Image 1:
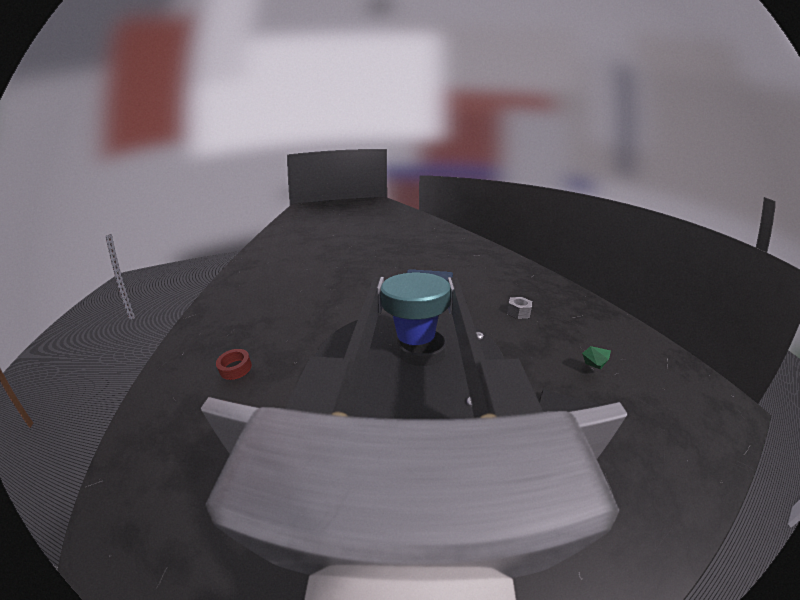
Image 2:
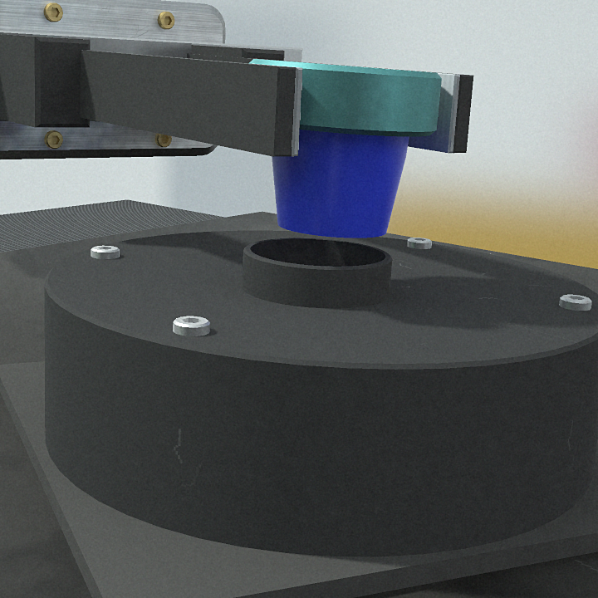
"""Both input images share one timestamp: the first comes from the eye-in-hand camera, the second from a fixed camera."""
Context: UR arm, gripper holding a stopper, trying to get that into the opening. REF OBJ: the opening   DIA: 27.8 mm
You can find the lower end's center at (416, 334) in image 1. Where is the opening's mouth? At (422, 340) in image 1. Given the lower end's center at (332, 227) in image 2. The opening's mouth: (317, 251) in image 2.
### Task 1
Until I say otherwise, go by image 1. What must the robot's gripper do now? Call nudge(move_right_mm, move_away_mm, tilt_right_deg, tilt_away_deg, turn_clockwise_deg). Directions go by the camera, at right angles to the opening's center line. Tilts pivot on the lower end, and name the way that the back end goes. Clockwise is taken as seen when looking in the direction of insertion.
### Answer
nudge(3.8, 0.6, 1, 0, 0)
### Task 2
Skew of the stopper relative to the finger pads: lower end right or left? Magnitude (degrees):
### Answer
1 deg right
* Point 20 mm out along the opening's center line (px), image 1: (422, 311)
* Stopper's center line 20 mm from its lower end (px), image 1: (415, 304)
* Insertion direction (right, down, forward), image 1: [0.00, 0.92, 0.40]
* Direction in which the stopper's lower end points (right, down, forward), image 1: [0.02, 0.92, 0.40]
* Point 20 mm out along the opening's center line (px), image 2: (323, 154)
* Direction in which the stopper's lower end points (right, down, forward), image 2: [-0.07, 0.97, 0.23]
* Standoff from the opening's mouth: 5 mm
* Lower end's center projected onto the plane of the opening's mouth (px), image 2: (330, 249)
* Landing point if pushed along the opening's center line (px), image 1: (415, 340)
